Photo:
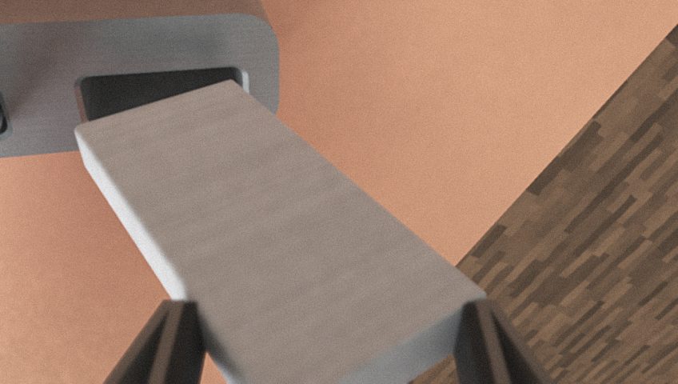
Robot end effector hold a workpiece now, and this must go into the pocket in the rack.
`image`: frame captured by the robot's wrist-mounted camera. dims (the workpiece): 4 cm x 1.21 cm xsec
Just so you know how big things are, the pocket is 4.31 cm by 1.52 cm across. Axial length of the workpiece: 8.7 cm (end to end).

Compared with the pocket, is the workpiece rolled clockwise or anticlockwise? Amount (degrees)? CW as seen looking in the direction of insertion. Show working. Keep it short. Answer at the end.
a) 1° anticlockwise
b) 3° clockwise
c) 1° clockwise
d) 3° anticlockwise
Across its tip, its midline runs from [79, 148] to [235, 98]
Matched to the pocket, that would run from [78, 145] to [236, 101]
So it's rolled about 3° anticlockwise
Answer: d

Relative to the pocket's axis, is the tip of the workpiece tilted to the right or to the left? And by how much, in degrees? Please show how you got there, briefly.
Tip at [162, 122]
50 mm back along its center line: [266, 237]
If it were straight, that would be at [173, 263]
The difference has a component of 95.9 px to the right
At about 5.47 px/mm, that's 95.9 / 5.47 = 17.5 mm
Its back end leans asin(17.5 / 50) = 20° that way, so its tip points to the left
Answer: Left, 20°

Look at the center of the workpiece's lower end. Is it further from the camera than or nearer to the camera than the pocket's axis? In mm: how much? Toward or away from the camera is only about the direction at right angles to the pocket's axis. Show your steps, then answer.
Tip at [162, 122], pocket at [165, 98]
Gap along the axis ≈ 22.3 mm
Pushed straight in, it lands at [159, 79]
Its miss has a component of 19.2 px nearer to the camera
Scale that way ≈ 3.29 px/mm
Offset = 19.2 / 3.29 = 5.8 mm
Answer: Nearer, 5.8 mm

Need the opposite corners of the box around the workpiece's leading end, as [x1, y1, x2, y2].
[72, 77, 238, 170]

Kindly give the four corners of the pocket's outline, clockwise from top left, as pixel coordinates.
[77, 79], [242, 68], [245, 115], [88, 129]

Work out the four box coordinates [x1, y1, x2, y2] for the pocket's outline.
[77, 68, 245, 129]

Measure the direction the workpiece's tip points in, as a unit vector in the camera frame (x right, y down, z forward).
[-0.58, -0.51, 0.63]

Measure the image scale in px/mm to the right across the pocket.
3.7

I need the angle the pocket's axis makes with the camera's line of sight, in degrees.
29°

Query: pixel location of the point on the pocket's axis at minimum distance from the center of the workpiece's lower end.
[169, 142]

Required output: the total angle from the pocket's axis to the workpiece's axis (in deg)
21°
